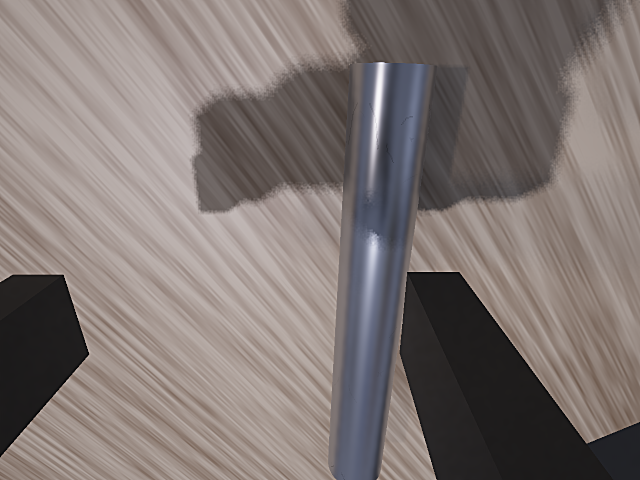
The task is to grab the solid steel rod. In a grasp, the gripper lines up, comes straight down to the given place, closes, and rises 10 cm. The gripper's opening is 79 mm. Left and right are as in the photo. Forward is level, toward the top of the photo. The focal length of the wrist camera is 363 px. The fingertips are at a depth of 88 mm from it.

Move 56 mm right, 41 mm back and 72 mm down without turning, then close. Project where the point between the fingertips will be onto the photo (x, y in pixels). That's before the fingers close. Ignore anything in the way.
(399, 300)

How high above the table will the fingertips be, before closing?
6 mm

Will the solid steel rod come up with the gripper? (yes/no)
yes

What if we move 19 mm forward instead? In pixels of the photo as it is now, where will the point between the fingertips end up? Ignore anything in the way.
(232, 243)

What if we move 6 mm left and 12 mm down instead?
(227, 290)

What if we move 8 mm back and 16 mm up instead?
(227, 392)

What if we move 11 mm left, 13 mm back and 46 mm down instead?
(239, 274)

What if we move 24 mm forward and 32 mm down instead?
(255, 185)

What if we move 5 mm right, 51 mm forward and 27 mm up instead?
(192, 84)
